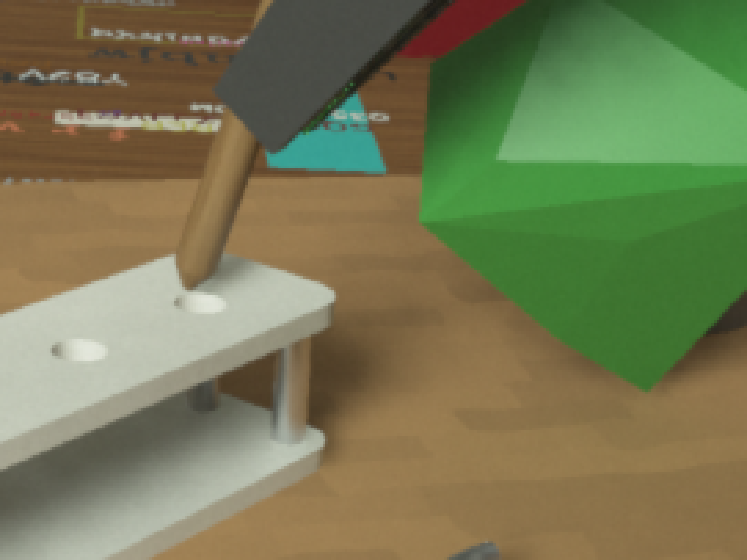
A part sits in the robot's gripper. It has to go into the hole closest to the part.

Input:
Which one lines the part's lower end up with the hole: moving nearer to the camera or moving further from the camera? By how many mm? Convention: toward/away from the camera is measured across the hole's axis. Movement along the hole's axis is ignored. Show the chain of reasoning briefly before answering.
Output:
Tip at (187, 287), hole at (200, 303)
Gap along the axis ≈ 0.4 mm
Pushed straight in, it lands at (187, 290)
Its miss has a component of 12.7 px further from the camera
Scale that way ≈ 2.68 px/mm
Offset = 12.7 / 2.68 = 4.7 mm
Answer: 4.7 mm nearer
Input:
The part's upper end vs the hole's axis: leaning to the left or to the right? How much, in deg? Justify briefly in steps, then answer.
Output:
Tip at (187, 287)
20 mm back along its center line: (232, 156)
If it were straight, that would be at (192, 140)
The difference has a component of 41.3 px to the right
At about 7.74 px/mm, that's 41.3 / 7.74 = 5.3 mm
Its upper end leans asin(5.3 / 20) = 15° that way, so its tip points to the left
Answer: 15° right
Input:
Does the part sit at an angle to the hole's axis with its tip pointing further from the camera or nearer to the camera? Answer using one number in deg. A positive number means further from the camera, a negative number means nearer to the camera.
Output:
8
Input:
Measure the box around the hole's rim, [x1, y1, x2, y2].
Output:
[173, 293, 226, 313]
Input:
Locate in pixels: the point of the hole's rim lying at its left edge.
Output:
(173, 302)
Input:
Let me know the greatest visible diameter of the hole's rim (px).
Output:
53
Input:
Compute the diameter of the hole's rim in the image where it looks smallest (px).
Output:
19
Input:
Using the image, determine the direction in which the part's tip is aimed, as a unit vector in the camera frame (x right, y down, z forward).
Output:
[-0.36, 0.74, 0.58]
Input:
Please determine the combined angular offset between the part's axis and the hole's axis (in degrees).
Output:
17
